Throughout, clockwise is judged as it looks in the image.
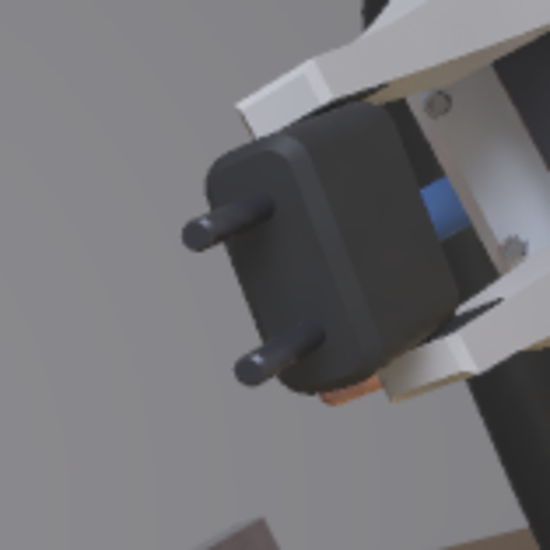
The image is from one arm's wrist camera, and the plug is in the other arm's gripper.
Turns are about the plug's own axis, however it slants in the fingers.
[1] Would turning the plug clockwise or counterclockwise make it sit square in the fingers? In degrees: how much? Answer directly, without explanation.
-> 7 degrees counterclockwise
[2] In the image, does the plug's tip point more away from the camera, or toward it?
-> Toward
